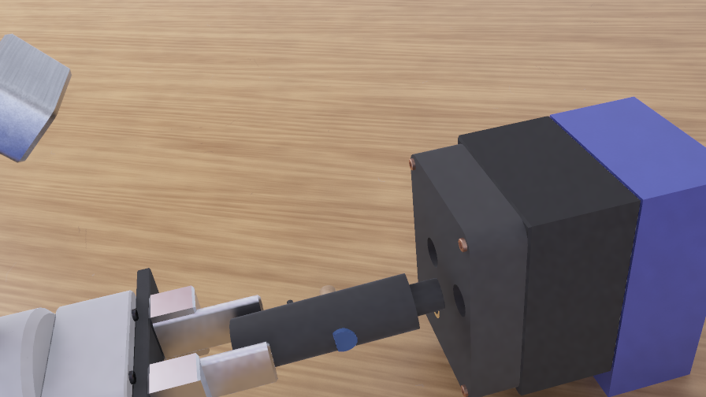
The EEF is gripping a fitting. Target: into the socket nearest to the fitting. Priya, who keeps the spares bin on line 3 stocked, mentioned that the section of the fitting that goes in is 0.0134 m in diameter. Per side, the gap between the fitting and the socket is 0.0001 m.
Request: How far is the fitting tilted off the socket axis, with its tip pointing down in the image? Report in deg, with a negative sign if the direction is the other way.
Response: -1
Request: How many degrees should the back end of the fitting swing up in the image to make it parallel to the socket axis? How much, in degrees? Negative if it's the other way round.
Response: +1
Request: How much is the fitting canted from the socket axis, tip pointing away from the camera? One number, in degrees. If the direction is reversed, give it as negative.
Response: -7
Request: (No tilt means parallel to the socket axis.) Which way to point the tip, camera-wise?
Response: Away from the camera.
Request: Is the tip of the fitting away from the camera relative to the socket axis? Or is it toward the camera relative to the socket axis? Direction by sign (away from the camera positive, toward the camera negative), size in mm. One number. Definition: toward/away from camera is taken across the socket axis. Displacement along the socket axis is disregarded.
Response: +2.4
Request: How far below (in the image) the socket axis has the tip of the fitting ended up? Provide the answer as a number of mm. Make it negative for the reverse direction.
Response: -4.7
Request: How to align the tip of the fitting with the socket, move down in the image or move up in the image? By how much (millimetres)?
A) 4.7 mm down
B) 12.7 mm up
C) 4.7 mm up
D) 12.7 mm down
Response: A
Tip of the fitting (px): (440, 293)
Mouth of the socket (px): (459, 300)
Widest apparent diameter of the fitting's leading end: 31 px
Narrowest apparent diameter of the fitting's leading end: 3 px
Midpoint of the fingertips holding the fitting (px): (268, 336)
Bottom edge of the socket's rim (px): (463, 317)
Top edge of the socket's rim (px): (454, 284)
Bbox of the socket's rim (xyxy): [453, 284, 465, 316]
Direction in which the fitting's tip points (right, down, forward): [0.97, -0.25, 0.02]
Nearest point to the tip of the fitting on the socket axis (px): (445, 304)
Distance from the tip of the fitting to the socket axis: 5.3 mm
